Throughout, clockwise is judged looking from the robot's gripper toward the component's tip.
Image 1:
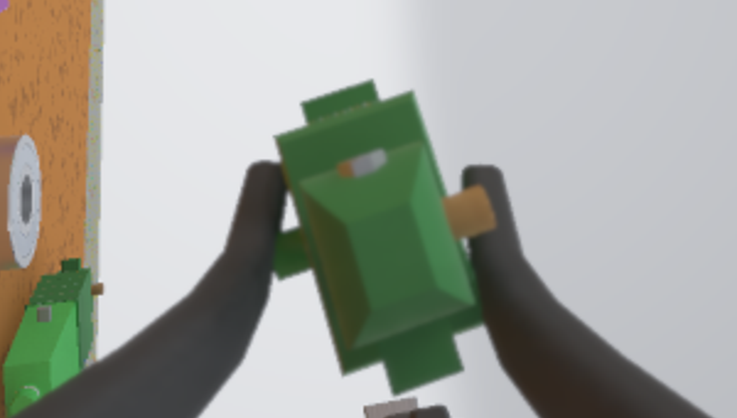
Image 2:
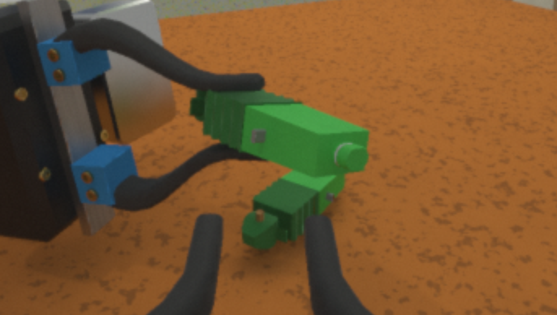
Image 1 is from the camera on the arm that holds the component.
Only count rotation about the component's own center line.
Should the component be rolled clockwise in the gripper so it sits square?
Yes

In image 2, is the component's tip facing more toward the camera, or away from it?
Toward
